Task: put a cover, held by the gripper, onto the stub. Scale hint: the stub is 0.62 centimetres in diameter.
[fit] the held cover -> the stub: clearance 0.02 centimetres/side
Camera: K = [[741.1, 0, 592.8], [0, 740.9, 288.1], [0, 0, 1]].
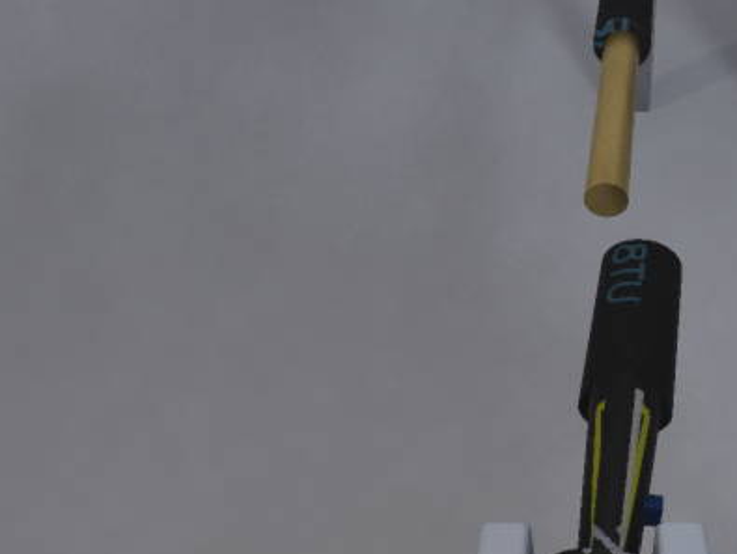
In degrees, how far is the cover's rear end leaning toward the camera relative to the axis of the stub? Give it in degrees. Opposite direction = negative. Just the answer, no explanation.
-0.3
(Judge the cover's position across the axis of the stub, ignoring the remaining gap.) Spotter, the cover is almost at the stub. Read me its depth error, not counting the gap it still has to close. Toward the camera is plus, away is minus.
-4.1 mm
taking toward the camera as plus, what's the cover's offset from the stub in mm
-4.1 mm
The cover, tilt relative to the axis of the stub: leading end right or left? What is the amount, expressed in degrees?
Right, 2.8 degrees
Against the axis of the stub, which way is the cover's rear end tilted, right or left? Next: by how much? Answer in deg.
Left, 2.8 degrees
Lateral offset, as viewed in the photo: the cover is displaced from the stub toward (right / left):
Right
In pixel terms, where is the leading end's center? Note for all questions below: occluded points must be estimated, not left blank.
[641, 266]
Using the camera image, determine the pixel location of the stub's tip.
[606, 200]
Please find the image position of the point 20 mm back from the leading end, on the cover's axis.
[627, 390]
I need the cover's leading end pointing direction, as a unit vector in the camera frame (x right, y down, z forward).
[0.13, -0.75, 0.65]
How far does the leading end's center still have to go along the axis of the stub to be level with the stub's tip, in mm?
8.0 mm
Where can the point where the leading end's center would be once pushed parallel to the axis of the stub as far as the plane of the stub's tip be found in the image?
[643, 225]
